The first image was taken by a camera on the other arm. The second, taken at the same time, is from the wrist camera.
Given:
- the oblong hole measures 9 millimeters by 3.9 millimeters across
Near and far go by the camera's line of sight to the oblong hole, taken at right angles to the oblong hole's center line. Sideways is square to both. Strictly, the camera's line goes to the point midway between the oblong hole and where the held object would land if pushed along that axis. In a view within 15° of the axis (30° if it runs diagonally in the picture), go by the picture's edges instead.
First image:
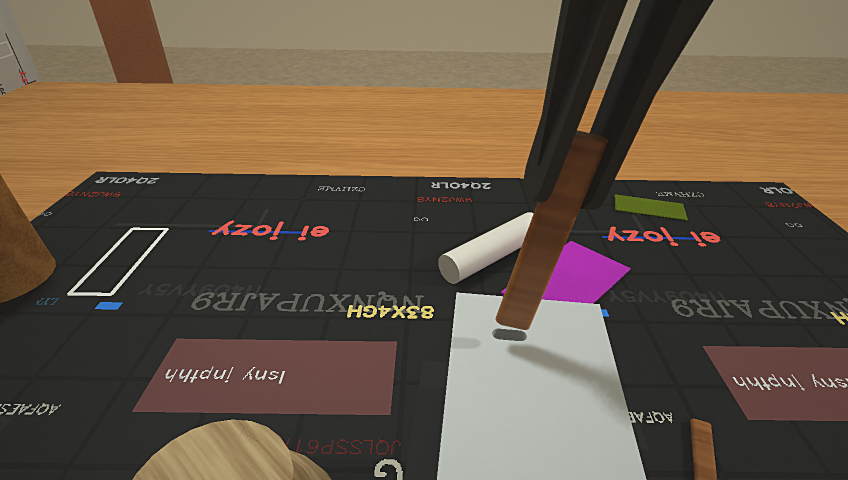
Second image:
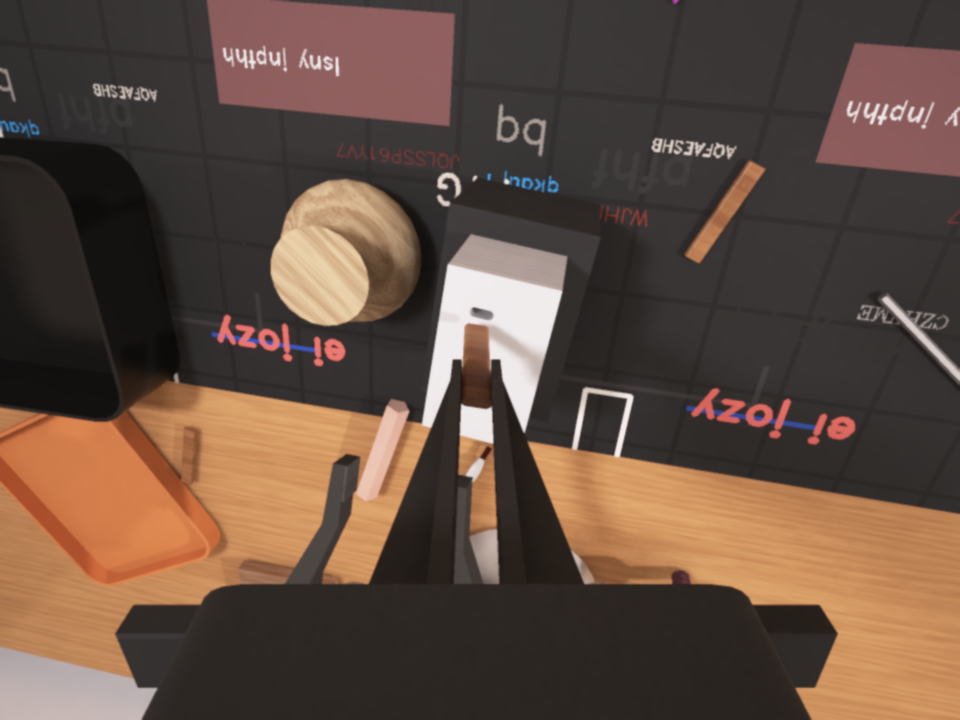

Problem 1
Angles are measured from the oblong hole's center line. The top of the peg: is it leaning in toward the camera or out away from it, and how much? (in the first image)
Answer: Out away from the camera, 3 degrees
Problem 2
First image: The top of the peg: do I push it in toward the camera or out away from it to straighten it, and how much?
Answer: In toward the camera, 3 degrees
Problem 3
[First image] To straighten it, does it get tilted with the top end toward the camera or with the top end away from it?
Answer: Top toward
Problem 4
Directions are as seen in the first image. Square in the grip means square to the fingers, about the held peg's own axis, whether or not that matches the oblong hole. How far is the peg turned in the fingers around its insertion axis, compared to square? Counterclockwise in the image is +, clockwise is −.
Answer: -10°
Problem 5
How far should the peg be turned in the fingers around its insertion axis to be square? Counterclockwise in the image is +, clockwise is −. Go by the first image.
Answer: 10°
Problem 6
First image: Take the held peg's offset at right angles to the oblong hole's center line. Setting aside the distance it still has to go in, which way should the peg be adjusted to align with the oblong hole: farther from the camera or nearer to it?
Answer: Farther
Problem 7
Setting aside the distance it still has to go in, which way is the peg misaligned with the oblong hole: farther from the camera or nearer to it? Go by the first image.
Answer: Nearer
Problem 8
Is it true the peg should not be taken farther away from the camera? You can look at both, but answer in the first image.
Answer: No
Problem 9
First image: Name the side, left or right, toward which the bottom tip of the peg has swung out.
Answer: left
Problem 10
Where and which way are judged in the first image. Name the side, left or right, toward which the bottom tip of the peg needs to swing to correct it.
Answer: right
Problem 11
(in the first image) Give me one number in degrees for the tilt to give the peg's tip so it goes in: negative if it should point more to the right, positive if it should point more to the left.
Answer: -10°
